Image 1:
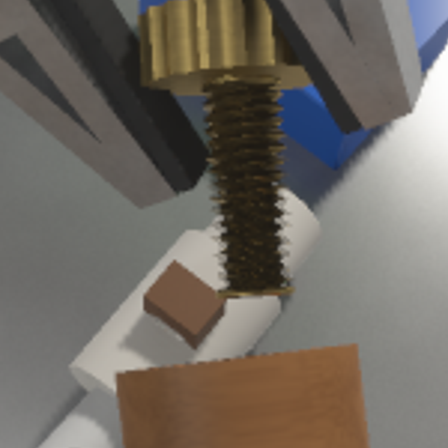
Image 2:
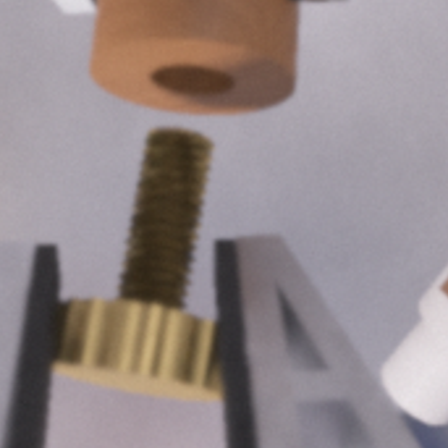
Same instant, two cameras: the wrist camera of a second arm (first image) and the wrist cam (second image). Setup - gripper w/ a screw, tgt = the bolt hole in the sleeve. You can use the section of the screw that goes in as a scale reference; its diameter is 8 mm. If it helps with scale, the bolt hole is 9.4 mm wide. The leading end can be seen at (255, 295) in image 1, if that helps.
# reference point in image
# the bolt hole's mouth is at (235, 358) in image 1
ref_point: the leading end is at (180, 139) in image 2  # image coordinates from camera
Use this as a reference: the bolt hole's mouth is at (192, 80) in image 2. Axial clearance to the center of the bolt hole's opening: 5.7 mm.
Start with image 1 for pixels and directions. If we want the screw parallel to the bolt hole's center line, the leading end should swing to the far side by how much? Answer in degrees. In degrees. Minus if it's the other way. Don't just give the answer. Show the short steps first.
Leading end at (255, 295)
20 mm back along its center line: (241, 88)
If it were straight, that would be at (231, 92)
The difference has a component of 3.5 px to the near side
At about 2.23 px/mm, that's 3.5 / 2.23 = 1.6 mm
Its back end leans asin(1.6 / 20) = 5° that way, so its leading end points to the far side
Answer: -5
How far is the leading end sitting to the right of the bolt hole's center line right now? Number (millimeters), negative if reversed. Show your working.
Leading end at (255, 295), bolt hole at (235, 358)
Gap along the axis ≈ 5.7 mm
Pushed straight in, it lands at (262, 354)
Its miss has a component of 26.9 px right
Scale that way ≈ 10.57 px/mm
Offset = 26.9 / 10.57 = 2.5 mm
Answer: +2.5
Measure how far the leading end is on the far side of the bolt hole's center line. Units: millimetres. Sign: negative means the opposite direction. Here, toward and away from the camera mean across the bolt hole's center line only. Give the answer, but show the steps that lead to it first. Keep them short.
Image 1: leading end at (255, 295), bolt hole at (235, 358)
Image 2: leading end at (180, 139), bolt hole at (192, 80)
Let g be the gap along the axis, d the offset away from image 1's camera, and s the offset to the right in image 1
s ≈ 2.5 mm
In image 1 it looks 5.7 mm out along the axis: 1.0 g + 0.01 d = 5.7
In image 2 it looks -0.7 mm across the axis (right is positive): 0.56 d - 0.83 s = -0.7
Solving: g = 5.7 mm, d = 2.5 mm
Answer: +2.5
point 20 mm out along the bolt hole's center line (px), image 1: (211, 147)
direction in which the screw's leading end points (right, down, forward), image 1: [0.07, 1.00, 0.06]
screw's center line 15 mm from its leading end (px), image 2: (157, 269)
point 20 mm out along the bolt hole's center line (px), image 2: (176, 259)
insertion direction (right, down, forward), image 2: [0.09, -0.93, 0.34]
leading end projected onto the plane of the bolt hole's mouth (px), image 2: (185, 91)
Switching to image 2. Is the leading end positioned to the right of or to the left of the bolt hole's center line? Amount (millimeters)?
0.7 mm left
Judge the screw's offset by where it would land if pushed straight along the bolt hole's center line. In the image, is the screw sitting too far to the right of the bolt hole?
No
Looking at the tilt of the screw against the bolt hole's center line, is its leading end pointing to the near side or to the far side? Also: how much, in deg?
2° to the far side
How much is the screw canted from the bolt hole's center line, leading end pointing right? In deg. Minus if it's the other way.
+5
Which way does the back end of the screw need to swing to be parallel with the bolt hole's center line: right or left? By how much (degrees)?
5° right
